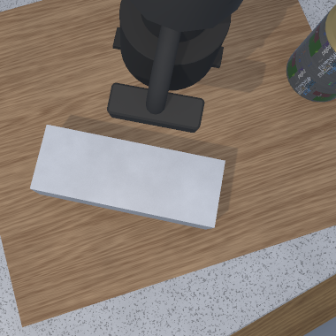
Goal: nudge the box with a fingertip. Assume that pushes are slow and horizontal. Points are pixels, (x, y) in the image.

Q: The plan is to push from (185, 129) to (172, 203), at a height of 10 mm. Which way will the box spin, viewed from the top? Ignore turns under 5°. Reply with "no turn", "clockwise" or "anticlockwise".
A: clockwise
